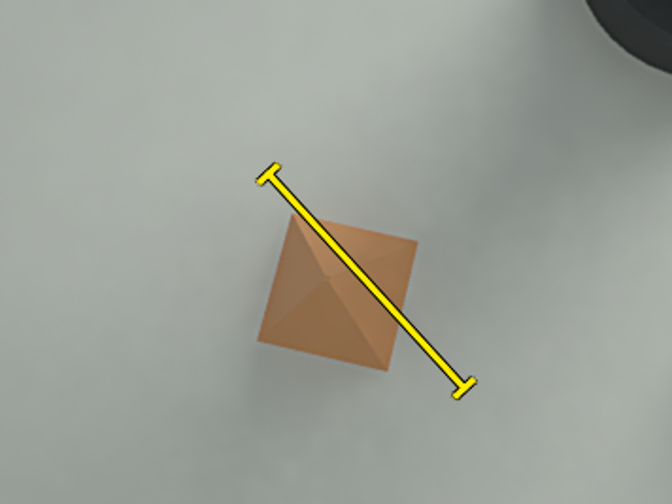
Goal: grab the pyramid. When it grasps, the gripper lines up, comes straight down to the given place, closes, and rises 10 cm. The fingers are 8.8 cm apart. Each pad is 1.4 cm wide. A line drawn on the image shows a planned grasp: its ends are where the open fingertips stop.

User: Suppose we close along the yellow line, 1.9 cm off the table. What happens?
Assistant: It slips out of the fingers as they lift.
